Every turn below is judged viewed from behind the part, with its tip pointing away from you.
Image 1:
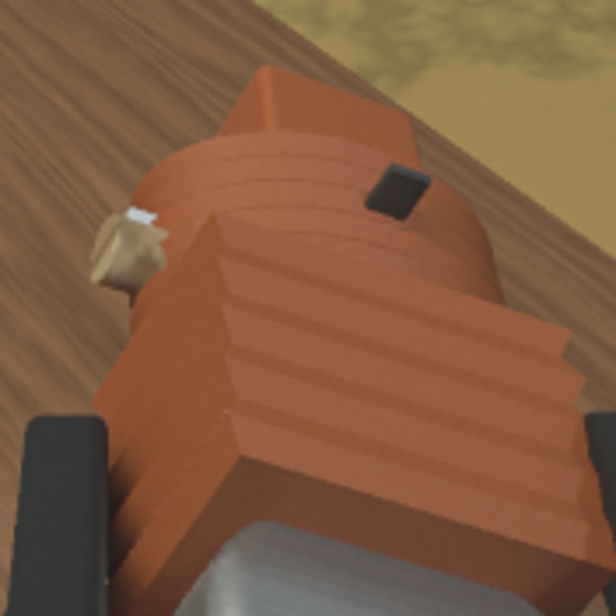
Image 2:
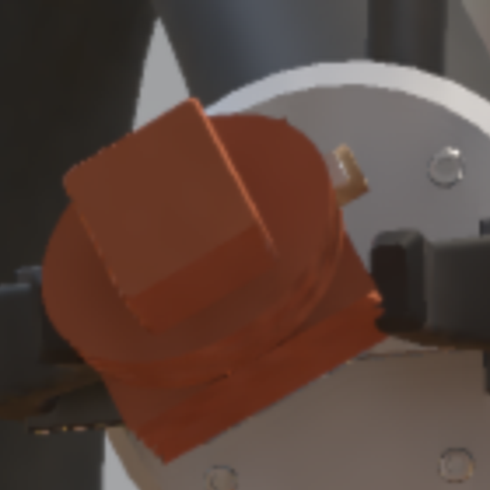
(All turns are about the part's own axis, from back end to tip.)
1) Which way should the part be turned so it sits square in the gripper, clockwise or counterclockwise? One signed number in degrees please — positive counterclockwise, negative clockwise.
+26
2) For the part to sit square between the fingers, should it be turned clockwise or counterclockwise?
Counterclockwise
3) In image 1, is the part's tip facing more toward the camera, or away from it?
Away
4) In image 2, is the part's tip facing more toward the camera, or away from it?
Toward
